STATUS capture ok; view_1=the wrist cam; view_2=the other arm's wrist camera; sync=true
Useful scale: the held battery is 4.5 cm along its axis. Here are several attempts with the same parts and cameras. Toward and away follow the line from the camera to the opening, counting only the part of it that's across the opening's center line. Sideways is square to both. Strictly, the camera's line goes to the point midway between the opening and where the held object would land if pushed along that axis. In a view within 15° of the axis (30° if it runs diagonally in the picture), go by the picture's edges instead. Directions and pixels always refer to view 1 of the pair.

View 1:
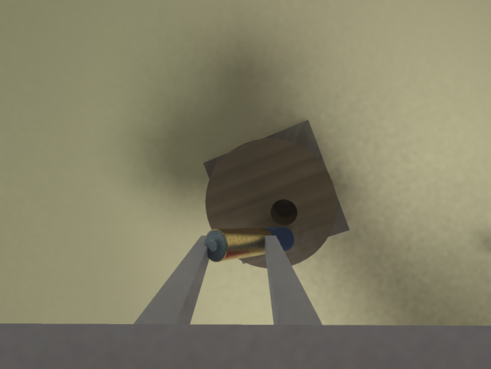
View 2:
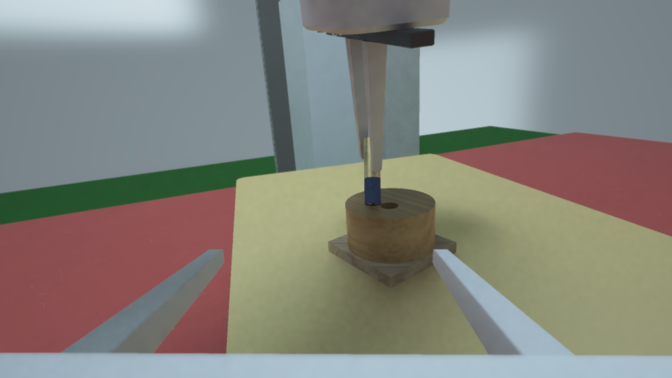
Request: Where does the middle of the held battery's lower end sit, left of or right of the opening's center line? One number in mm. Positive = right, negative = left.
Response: 0.3

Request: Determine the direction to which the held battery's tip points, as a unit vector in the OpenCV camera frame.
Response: [0.61, 0.10, 0.79]

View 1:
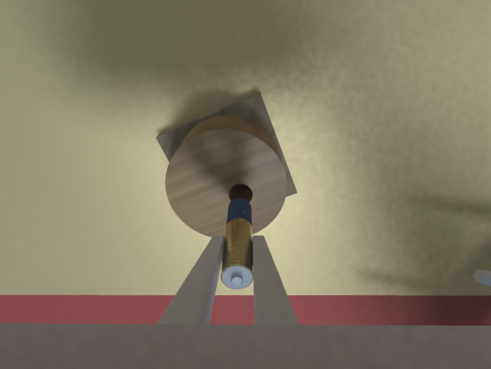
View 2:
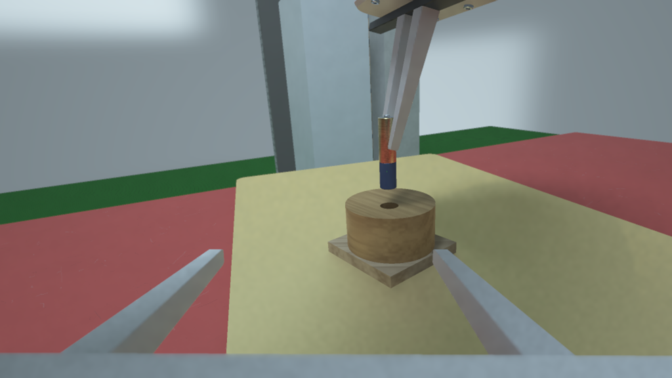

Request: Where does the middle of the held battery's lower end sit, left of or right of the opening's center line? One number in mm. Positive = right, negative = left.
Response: -0.1

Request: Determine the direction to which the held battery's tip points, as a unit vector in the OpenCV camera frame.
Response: [0.00, -0.43, 0.90]

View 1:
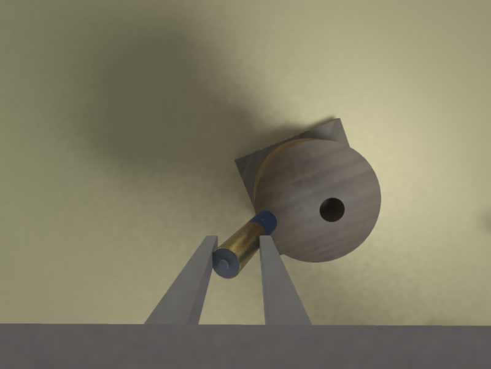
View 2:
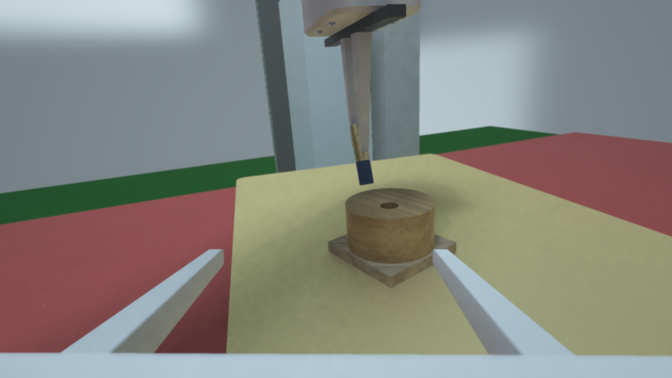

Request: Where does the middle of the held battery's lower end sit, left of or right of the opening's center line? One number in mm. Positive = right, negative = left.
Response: -28.8

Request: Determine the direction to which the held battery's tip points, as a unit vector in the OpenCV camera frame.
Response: [0.36, -0.18, 0.91]
